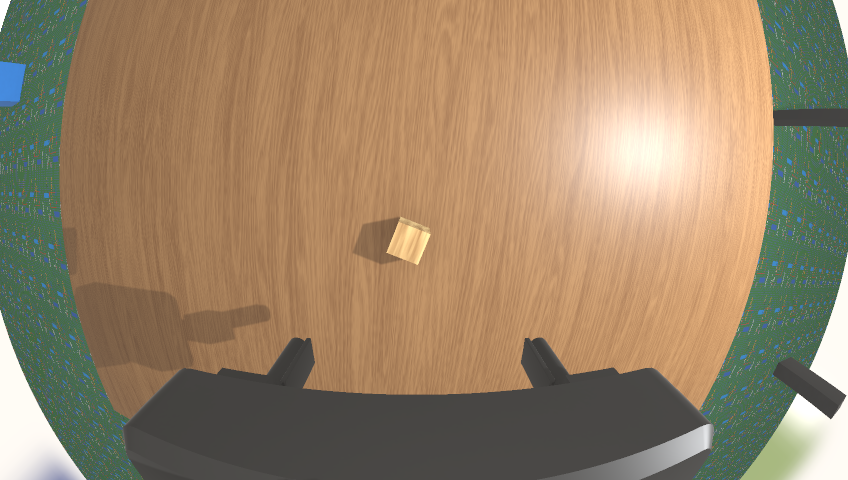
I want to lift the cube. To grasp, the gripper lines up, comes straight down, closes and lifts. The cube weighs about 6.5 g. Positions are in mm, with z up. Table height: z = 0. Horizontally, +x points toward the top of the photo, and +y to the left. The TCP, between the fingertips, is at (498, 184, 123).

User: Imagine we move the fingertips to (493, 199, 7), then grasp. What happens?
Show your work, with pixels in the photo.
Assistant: Open fingertips: (341, 268) and (451, 269)
Their height above the table: 7 mm
Way in: clear.
Between the pads: nothing. They close 2 mm to the side of it.
Answer: The fingers miss it, and close on air.
